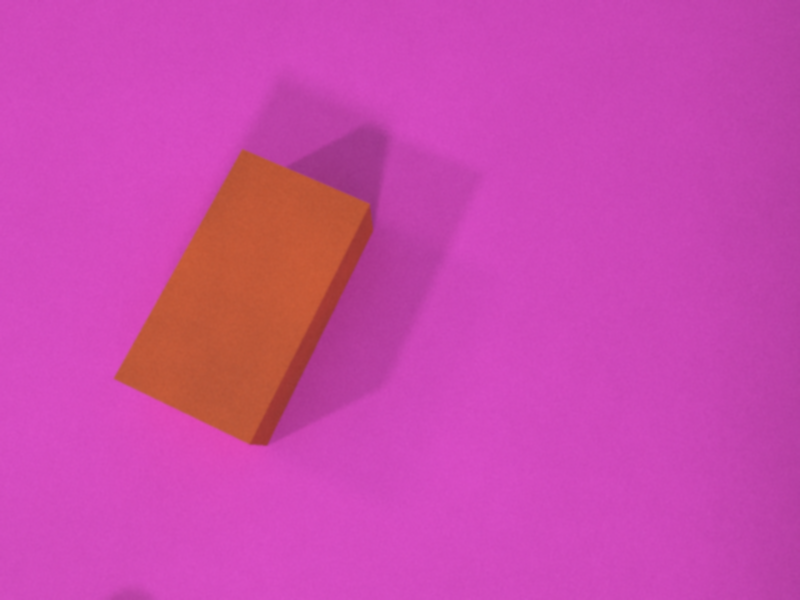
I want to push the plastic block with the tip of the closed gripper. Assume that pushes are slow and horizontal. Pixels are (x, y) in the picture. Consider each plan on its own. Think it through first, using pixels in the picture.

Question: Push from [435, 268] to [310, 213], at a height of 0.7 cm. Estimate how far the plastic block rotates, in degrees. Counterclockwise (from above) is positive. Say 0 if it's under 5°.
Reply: Center of mass: [254, 298]
Looking along the push, its line passes 3.1 cm right of the center of mass.
Pushing on the right turns it counterclockwise.
Answer: 34

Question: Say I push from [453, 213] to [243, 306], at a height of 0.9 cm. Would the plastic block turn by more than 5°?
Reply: Center of mass: [254, 298]
The line of the push goes through the center of mass.
The fingertip meets that side 50° from head-on, so it slides along it, and the force ends up right of the center of mass.
That turns it counterclockwise.
Answer: Yes.

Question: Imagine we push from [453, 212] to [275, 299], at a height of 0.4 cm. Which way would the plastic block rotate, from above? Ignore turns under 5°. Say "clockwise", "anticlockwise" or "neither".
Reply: Center of mass: [254, 298]
Looking along the push, its line passes 0.1 cm left of the center of mass.
The fingertip meets that side 52° from head-on, so it slides along it, and the force ends up right of the center of mass.
That turns it counterclockwise.
Answer: anticlockwise

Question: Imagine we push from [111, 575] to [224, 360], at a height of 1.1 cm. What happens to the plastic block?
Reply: Center of mass: [254, 298]
Looking along the push, its line passes 0.1 cm right of the center of mass.
That leaves almost no lever to turn it.
Answer: It slides along with almost no turn.

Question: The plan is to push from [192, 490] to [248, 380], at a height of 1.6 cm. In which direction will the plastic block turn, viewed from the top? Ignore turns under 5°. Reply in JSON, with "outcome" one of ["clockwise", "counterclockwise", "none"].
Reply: Center of mass: [254, 298]
Looking along the push, its line passes 1.1 cm right of the center of mass.
Pushing on the right turns it counterclockwise.
Answer: {"outcome": "counterclockwise"}

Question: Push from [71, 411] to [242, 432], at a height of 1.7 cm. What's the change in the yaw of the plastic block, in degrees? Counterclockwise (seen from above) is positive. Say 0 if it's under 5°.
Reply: Center of mass: [254, 298]
Looking along the push, its line passes 3.7 cm right of the center of mass.
Pushing on the right turns it counterclockwise.
Answer: 14
